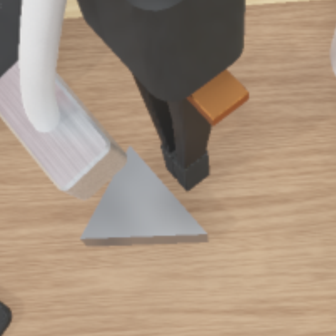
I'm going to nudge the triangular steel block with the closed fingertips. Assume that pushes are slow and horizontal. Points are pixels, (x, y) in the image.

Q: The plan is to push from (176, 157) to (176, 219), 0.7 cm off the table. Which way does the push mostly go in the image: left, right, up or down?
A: down

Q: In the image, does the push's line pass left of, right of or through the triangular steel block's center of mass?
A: Right of it

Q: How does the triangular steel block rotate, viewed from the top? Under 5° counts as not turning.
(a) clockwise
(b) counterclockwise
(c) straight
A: a
